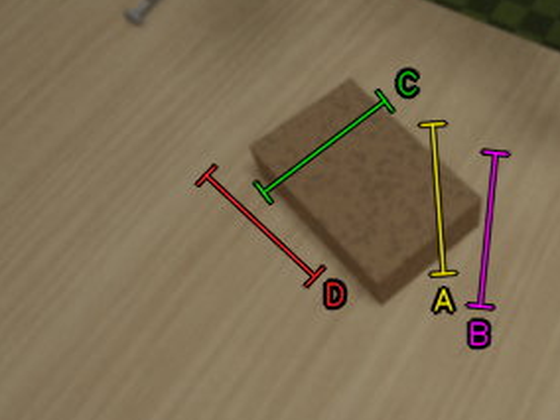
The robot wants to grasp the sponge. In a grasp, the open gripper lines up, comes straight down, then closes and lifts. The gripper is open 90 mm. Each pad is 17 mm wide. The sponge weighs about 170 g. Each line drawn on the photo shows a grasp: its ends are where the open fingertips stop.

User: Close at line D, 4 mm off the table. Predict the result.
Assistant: The fingers miss it, and close on air.
